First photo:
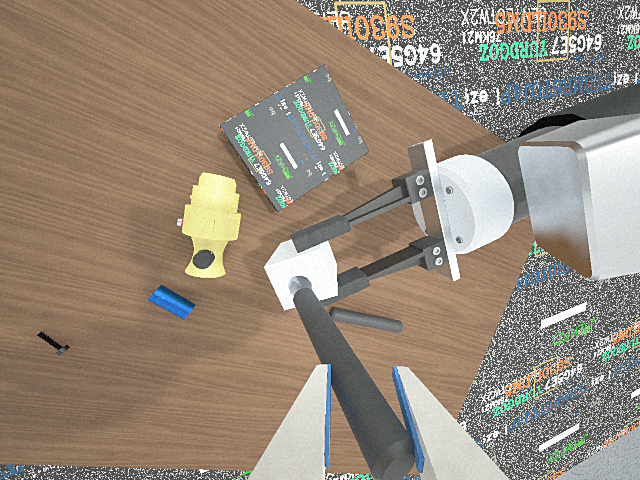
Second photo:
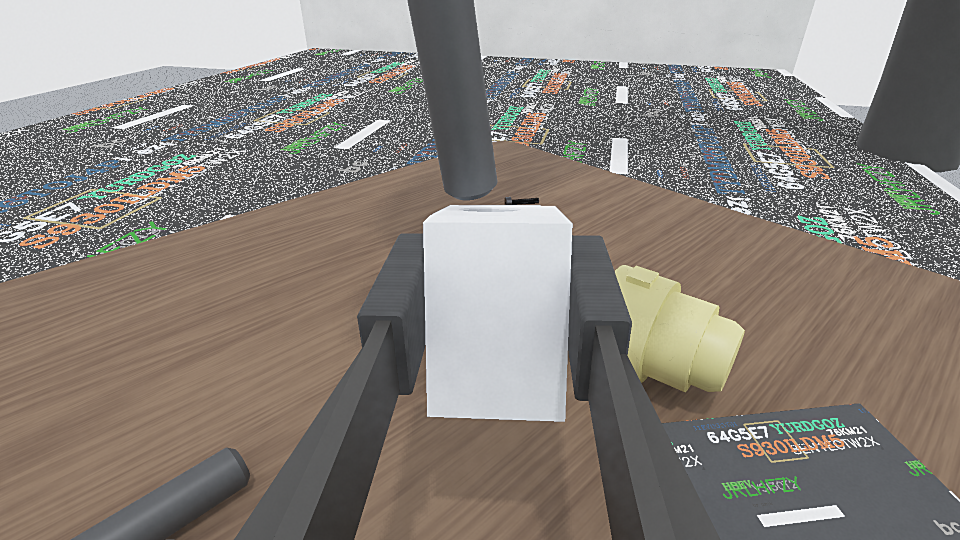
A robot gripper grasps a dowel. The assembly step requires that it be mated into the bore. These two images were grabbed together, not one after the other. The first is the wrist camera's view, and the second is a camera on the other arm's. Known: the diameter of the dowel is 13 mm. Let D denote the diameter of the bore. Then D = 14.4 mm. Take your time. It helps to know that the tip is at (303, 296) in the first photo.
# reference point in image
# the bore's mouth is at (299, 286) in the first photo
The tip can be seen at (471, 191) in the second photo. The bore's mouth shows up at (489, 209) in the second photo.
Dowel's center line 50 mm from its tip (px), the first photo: (339, 360)
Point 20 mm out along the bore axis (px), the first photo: (294, 306)
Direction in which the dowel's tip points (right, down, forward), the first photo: [-0.34, -0.27, 0.90]
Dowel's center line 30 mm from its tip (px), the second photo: (450, 61)
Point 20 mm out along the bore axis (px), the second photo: (490, 125)
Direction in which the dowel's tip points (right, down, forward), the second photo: [0.14, 0.83, 0.54]
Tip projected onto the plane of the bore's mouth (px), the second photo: (471, 209)
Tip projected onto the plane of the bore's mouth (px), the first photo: (304, 292)
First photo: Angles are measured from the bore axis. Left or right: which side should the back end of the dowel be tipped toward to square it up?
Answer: Left
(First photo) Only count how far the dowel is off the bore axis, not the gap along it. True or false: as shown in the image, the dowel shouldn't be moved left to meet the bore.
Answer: False
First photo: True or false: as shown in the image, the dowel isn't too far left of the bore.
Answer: True
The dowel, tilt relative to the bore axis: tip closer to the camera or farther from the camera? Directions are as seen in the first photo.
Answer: Farther
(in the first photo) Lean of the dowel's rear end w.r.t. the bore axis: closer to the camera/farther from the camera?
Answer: Closer
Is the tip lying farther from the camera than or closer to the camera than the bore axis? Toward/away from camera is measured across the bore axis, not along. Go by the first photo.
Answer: Farther
